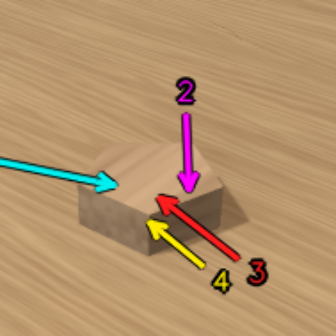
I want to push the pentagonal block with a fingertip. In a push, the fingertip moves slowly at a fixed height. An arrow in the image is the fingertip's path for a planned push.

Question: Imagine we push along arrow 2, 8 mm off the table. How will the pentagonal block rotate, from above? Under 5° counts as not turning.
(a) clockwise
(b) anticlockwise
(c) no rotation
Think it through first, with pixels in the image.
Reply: The push goes from (186, 115) to (189, 188).
In the image, it goes mostly down.
The center of mass is at (149, 193). Projected to the push's height, it's at (150, 186).
The push's line passes right of the center of mass.
Pushing down, right of the center of mass, turns it clockwise.
Answer: a
